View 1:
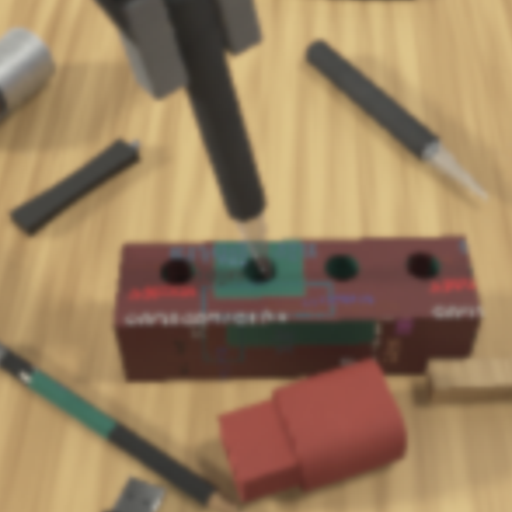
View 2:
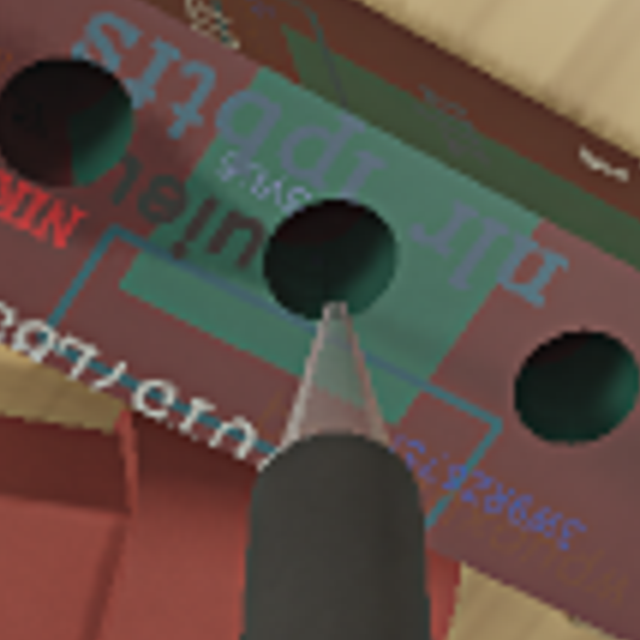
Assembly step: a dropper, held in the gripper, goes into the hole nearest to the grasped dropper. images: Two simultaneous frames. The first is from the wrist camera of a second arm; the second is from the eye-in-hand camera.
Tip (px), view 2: [335, 311]
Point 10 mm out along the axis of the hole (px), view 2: [348, 320]

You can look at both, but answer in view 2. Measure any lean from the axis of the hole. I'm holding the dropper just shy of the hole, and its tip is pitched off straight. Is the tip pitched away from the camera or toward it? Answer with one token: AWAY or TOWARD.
AWAY

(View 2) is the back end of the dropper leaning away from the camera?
no
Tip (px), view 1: [267, 274]
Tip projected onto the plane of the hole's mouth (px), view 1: [267, 277]
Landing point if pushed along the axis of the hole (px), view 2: [332, 302]
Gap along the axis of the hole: 0.16 cm
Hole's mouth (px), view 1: [260, 269]
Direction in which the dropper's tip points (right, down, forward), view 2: [-0.01, -0.29, 0.96]

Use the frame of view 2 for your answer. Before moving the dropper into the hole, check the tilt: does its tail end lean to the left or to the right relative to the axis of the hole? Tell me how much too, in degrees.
7 degrees left

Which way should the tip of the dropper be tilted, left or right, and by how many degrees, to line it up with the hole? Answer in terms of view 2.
Left, 7 degrees

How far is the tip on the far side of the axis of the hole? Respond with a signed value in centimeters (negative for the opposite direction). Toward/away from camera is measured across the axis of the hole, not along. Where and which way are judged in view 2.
0.38

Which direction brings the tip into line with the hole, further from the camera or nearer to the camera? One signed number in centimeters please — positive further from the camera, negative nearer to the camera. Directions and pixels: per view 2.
-0.38
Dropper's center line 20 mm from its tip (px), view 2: [336, 423]
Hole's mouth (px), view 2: [330, 260]
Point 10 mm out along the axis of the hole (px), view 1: [259, 249]
